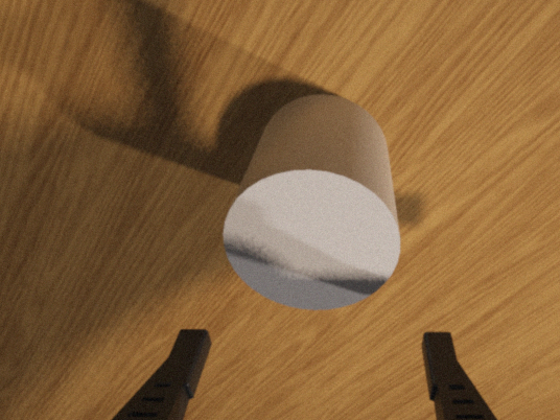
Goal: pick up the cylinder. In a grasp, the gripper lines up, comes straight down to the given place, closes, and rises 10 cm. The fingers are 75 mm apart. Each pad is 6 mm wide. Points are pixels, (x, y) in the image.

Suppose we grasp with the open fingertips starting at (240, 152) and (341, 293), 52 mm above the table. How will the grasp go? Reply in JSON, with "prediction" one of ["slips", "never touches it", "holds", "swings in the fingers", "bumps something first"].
{"prediction": "holds"}
